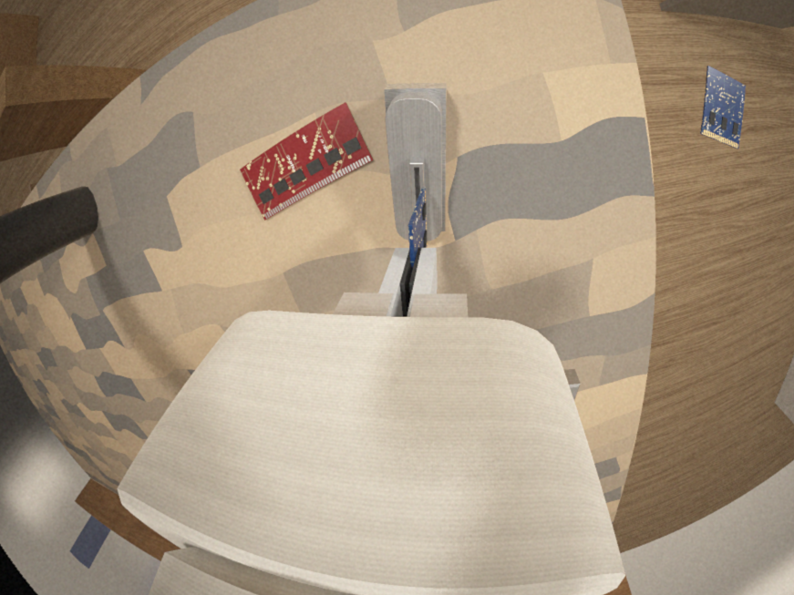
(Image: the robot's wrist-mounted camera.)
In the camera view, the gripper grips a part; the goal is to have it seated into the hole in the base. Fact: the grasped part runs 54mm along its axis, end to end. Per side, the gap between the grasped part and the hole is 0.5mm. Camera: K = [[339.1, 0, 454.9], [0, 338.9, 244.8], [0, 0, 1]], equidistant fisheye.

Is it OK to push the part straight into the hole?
Not yet. Tilt the part's tail end 3° right and 17° farther from the camera, pivoting on its leading end. Shift the part 5 mm left and 7 mm closer to the camera. Then push it straight in.

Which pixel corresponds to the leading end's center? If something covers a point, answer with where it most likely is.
(425, 228)

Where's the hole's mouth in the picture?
(418, 205)

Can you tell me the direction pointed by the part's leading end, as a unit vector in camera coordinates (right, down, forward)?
[0.00, -0.41, 0.91]

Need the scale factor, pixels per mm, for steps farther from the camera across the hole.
1.5

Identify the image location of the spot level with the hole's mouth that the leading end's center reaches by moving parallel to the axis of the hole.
(426, 217)
